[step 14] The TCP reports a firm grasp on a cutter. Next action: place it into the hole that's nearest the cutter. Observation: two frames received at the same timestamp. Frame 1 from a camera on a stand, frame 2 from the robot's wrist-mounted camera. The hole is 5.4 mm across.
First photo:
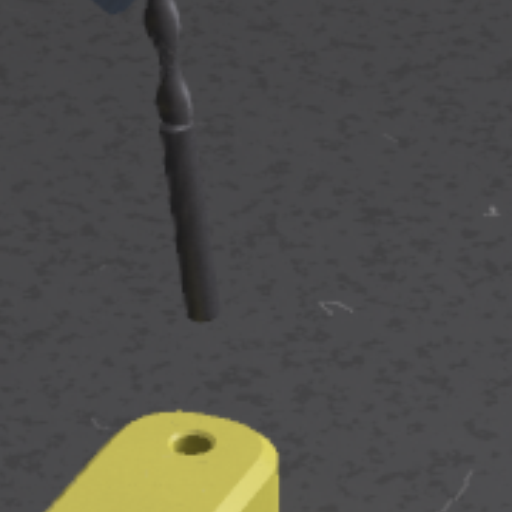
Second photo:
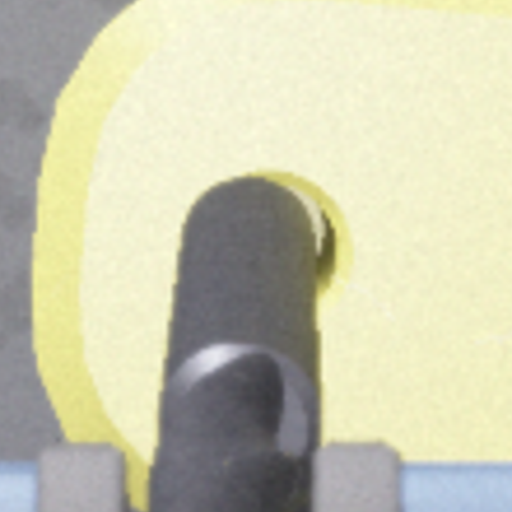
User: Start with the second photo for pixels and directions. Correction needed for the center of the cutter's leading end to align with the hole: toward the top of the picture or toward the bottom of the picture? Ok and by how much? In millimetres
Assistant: down, 1.7 mm

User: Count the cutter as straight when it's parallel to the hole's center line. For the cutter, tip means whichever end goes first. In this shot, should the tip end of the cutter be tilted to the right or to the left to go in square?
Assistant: It should be tilted to the left.

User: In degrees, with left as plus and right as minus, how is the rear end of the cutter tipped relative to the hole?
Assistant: +1.7°

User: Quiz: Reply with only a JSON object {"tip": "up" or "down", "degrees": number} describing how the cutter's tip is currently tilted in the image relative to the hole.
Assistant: {"tip": "up", "degrees": 6.9}

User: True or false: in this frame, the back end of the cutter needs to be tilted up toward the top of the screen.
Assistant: True
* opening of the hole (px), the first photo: (192, 442)
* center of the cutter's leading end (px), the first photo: (203, 315)
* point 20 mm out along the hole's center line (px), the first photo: (188, 311)
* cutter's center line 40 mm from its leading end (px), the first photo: (164, 37)
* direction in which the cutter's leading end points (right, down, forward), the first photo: [0.13, 0.92, 0.36]
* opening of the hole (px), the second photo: (269, 254)
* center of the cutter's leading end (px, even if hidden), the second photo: (247, 240)
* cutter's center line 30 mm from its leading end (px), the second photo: (238, 446)
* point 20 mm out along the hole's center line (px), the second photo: (285, 294)
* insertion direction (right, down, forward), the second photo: [-0.04, -0.15, 0.99]
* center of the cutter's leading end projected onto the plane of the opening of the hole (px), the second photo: (237, 209)
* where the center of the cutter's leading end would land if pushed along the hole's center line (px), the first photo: (207, 439)
